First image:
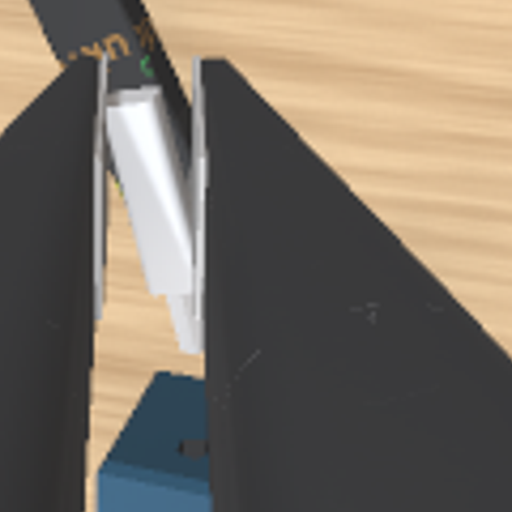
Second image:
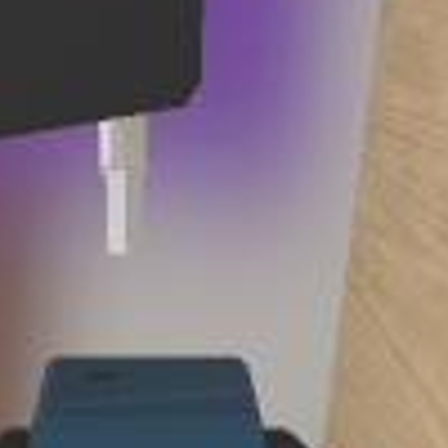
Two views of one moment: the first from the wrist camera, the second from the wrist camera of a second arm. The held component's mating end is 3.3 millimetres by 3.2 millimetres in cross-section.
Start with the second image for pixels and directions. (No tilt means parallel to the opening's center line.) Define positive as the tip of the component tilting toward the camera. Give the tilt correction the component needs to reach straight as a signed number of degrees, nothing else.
-15
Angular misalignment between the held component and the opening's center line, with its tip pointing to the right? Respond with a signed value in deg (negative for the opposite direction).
1
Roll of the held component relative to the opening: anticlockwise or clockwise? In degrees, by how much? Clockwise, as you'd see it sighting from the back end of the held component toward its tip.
Can't tell exactly from this view: somewhere between 15 deg clockwise and 17 deg anticlockwise. I'd look again from closer, or from another side.
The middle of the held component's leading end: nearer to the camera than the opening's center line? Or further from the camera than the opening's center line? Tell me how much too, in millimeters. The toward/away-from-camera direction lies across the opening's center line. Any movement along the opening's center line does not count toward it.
1 mm further
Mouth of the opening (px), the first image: [194, 448]
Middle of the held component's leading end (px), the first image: [197, 346]
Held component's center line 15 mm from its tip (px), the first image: [162, 217]
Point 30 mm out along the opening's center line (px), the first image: [200, 192]
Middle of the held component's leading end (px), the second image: [126, 253]
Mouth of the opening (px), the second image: [105, 375]
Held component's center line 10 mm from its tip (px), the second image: [123, 142]
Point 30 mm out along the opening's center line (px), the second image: [102, 38]
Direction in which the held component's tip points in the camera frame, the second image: [0.02, 1.00, 0.07]
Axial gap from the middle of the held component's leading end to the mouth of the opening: 11 mm
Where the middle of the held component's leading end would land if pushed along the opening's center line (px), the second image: [127, 374]
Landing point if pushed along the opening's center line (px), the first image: [195, 436]
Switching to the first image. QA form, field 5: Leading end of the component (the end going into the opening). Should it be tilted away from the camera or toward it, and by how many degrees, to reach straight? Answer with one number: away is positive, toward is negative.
3°
